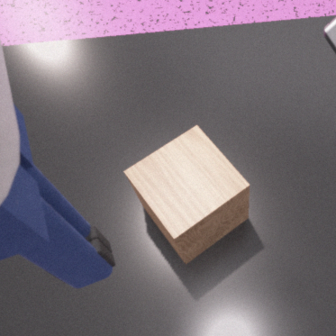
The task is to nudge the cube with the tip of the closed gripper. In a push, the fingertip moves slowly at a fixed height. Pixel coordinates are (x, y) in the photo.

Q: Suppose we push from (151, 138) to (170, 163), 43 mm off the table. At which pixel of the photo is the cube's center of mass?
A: (191, 196)

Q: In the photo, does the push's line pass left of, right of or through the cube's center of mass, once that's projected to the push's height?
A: Through it

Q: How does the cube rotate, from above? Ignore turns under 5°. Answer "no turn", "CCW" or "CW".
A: no turn
